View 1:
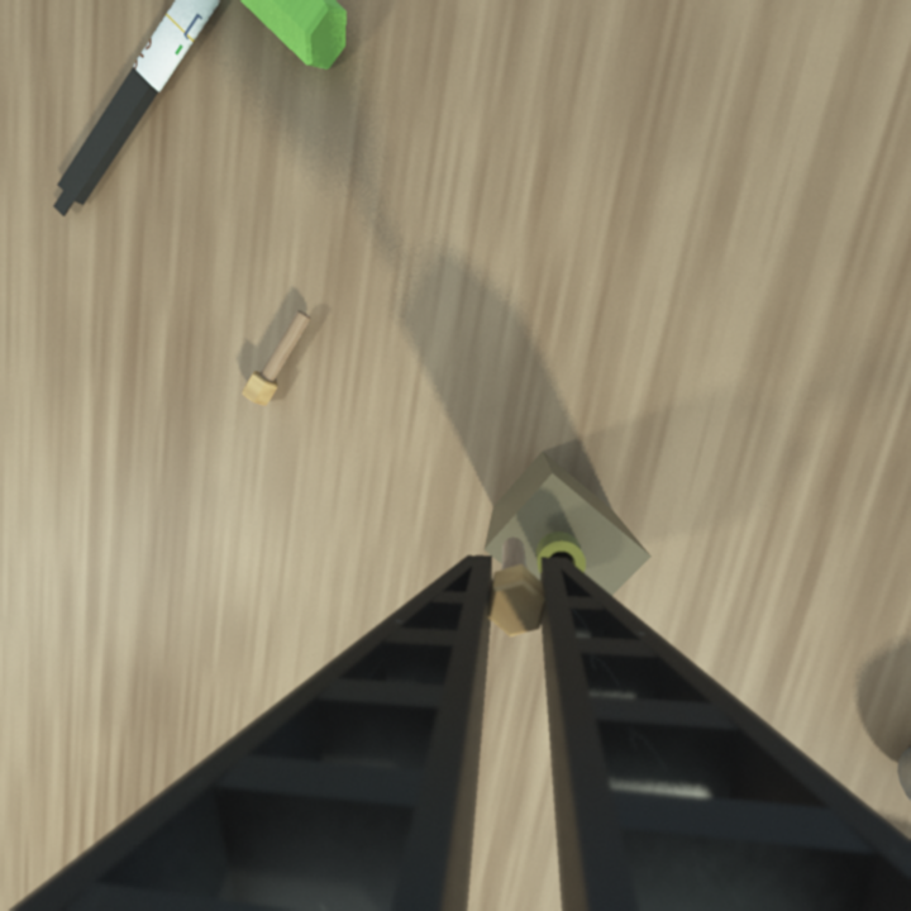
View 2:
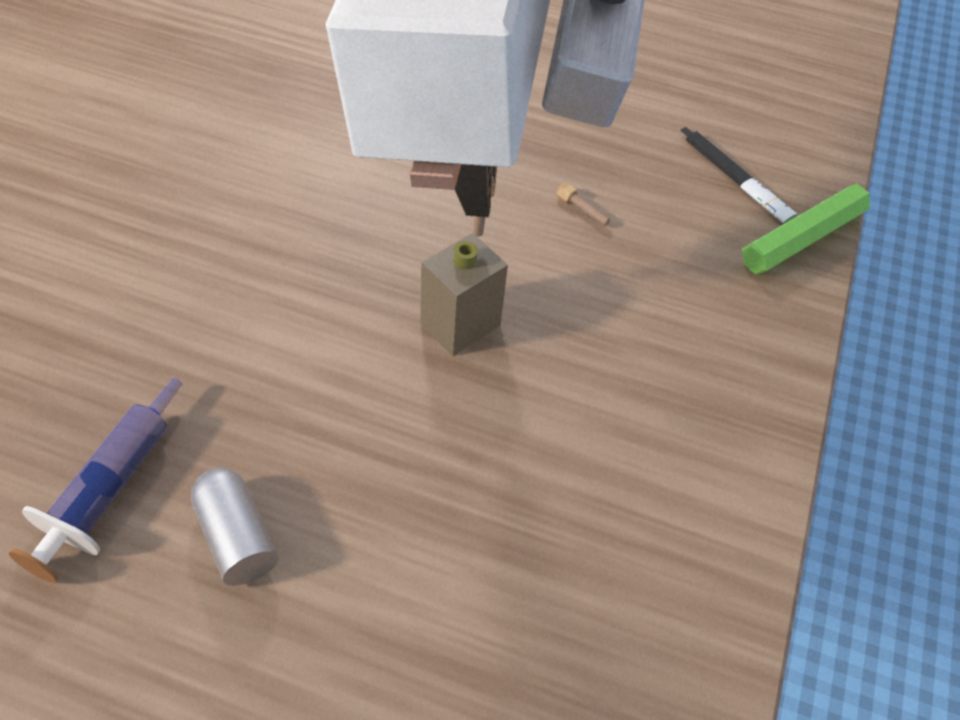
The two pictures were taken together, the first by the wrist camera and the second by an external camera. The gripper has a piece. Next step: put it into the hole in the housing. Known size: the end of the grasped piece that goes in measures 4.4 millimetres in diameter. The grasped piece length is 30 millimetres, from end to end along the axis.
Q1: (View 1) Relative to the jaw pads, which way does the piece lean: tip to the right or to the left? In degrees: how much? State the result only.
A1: left, 1°

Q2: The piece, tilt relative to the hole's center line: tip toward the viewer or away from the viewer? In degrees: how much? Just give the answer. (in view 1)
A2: away, 1°

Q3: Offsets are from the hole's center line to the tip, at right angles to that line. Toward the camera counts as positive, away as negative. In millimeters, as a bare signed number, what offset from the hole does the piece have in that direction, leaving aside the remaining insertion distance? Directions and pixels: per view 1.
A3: 4.6

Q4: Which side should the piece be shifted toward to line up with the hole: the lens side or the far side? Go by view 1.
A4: the far side

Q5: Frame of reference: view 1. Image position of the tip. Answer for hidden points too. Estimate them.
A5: (513, 547)

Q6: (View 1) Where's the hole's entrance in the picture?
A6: (561, 564)

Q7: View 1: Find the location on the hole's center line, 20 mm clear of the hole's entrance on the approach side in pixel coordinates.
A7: (572, 607)

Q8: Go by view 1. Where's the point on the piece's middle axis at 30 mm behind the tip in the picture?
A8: (516, 608)

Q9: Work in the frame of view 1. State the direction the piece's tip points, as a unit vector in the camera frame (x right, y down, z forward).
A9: [0.11, -0.12, 0.99]

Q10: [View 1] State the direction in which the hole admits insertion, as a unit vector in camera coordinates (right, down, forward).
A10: [0.13, -0.14, 0.98]

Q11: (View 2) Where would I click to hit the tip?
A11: (478, 233)

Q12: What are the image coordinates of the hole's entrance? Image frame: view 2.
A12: (465, 249)

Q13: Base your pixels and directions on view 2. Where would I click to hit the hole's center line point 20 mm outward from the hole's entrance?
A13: (468, 214)

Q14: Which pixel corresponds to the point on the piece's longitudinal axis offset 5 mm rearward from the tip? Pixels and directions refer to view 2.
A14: (479, 225)

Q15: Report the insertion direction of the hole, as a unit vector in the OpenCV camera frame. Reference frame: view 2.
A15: [-0.05, 0.59, 0.81]

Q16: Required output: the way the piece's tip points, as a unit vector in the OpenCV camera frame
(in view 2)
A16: [-0.07, 0.56, 0.82]

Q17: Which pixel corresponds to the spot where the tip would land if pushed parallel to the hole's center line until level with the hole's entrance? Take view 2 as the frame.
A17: (478, 233)

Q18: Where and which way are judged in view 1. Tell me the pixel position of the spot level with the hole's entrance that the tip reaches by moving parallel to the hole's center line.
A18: (513, 546)
